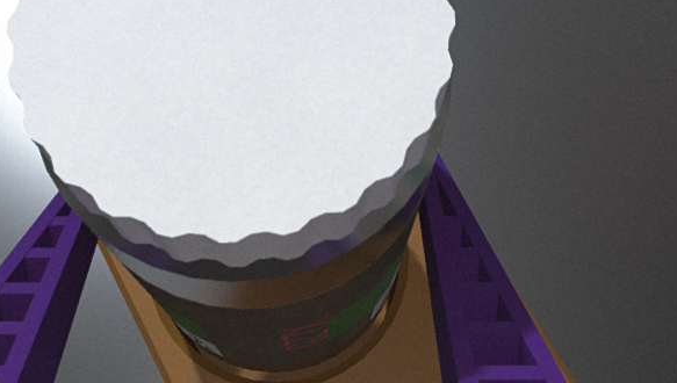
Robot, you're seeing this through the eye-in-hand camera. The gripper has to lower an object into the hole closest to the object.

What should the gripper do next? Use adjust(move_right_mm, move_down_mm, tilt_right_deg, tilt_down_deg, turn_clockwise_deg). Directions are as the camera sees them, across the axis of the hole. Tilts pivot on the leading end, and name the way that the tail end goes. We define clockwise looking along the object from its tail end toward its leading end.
adjust(0.2, 0.1, 0, 0, 0)

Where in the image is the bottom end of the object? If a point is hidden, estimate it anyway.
(276, 250)

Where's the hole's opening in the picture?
(278, 255)

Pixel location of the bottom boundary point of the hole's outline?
(276, 380)

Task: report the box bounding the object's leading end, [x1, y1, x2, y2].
[166, 146, 386, 362]

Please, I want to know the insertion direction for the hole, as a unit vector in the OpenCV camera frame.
[0.00, 0.37, 0.93]

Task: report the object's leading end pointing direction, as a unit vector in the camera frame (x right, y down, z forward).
[0.00, 0.37, 0.93]

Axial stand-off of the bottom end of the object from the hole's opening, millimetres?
Unclear from nearly end-on: about 0 to 20 mm. A look from the side would help.

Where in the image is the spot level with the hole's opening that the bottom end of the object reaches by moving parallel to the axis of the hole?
(277, 254)

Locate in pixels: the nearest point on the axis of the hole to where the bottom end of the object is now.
(277, 250)
